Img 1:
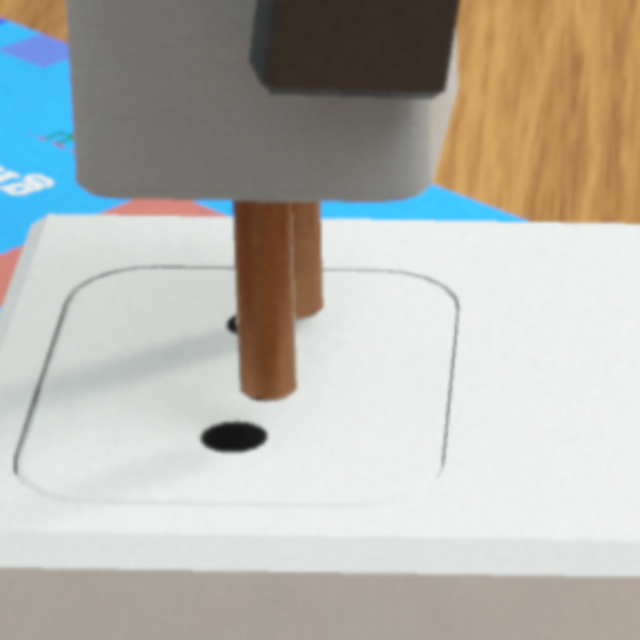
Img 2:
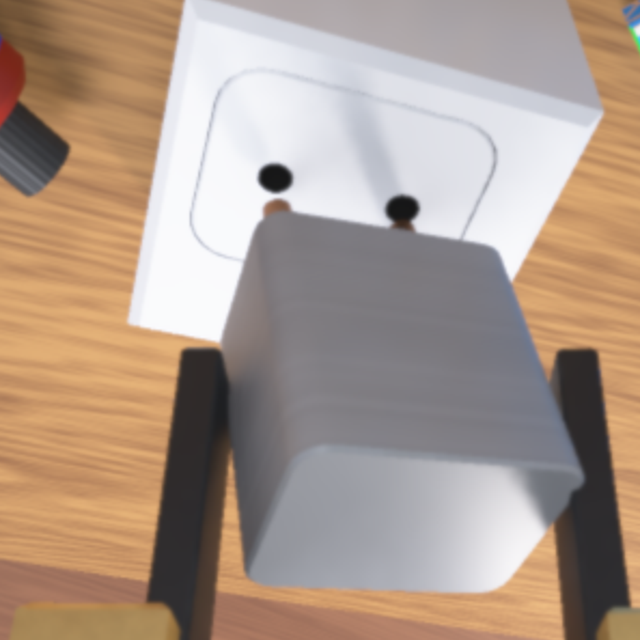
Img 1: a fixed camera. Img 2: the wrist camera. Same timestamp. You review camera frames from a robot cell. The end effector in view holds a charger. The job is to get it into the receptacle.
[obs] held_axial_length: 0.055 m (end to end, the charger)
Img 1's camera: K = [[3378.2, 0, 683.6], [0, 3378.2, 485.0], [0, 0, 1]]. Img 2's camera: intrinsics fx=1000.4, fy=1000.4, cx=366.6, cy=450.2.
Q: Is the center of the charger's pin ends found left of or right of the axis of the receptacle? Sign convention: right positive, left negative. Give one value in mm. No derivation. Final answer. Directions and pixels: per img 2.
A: -0.1
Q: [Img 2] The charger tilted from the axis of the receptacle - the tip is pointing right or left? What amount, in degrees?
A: Left, 8°
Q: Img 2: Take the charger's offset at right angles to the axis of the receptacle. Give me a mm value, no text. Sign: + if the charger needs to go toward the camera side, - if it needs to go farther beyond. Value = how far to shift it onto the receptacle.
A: 3.0
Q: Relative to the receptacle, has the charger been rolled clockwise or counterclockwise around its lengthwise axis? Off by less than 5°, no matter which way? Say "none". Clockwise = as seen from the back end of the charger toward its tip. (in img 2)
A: none
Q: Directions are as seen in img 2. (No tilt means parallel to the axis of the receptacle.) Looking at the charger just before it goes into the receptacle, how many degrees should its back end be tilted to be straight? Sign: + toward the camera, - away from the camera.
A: +2°
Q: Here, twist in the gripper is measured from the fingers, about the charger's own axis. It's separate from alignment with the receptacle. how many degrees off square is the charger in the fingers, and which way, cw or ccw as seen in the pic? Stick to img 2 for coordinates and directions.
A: 20° cw
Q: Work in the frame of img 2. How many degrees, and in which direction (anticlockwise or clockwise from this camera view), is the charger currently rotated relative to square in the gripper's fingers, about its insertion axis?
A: 20°, clockwise
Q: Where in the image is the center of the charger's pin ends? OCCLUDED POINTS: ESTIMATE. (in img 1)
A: (283, 352)
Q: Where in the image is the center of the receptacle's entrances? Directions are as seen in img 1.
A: (246, 378)
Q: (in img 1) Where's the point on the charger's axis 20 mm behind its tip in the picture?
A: (274, 103)
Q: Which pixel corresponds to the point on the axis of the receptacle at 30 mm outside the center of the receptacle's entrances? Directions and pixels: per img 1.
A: (231, 17)
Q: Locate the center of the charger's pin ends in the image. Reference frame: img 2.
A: (339, 219)
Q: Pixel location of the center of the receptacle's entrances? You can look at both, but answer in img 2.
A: (339, 194)
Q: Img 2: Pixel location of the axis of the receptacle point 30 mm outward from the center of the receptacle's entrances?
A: (343, 339)
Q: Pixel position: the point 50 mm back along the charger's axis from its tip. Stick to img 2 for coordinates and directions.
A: (404, 497)
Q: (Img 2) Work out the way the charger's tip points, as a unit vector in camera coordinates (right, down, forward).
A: [-0.16, -0.78, 0.61]
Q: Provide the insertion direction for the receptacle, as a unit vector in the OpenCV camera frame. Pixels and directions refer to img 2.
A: [-0.03, -0.77, 0.64]
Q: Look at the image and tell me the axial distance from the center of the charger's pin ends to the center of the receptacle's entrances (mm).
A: 2.0 mm
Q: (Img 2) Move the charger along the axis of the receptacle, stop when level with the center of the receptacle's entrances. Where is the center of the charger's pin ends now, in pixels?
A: (339, 211)
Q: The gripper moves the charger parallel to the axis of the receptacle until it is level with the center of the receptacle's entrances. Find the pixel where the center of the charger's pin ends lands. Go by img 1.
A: (284, 374)
